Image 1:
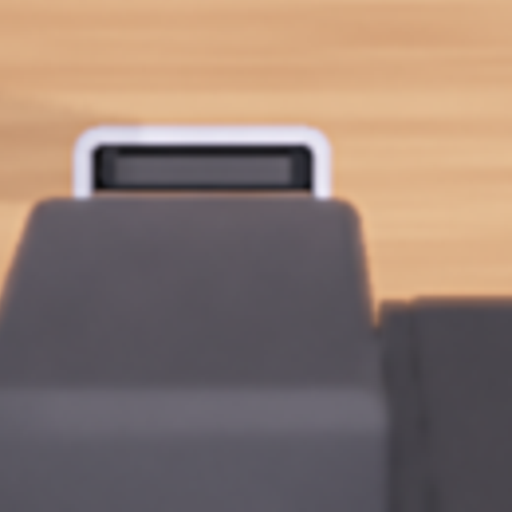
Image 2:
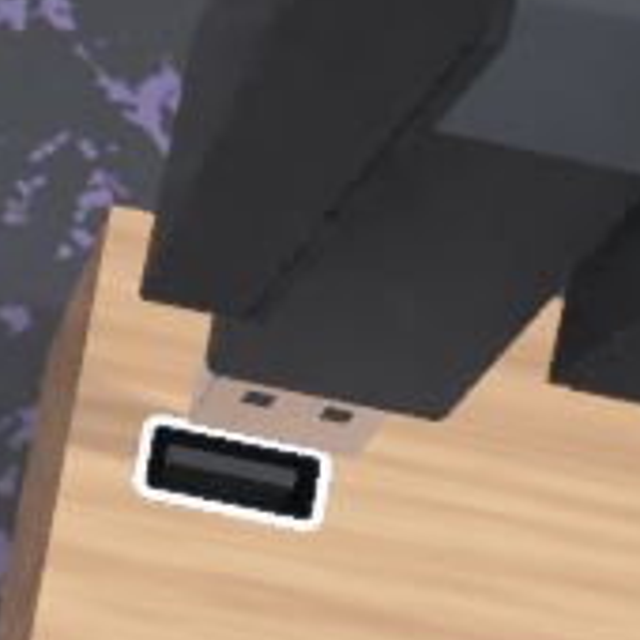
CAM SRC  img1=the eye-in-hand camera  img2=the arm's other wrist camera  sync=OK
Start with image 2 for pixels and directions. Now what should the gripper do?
It's lined up and straight, so push it straight in.
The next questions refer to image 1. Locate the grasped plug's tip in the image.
[200, 240]
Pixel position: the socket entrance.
[202, 191]
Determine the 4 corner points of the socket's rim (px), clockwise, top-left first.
[88, 142], [316, 142], [316, 240], [87, 240]
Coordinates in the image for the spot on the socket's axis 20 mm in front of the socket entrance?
[192, 292]
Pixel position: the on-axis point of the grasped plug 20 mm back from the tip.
[189, 358]
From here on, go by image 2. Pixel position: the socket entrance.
[232, 472]
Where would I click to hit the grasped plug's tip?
[276, 413]
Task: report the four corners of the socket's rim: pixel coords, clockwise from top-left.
[154, 423], [321, 458], [311, 522], [142, 487]
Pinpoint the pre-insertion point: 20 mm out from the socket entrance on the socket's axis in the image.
[321, 346]
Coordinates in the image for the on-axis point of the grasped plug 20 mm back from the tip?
[379, 267]
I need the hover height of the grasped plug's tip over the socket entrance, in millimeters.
10.2
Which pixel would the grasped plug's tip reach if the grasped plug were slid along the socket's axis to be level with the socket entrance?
[234, 473]
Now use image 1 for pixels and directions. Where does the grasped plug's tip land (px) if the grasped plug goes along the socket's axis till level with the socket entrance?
[204, 192]
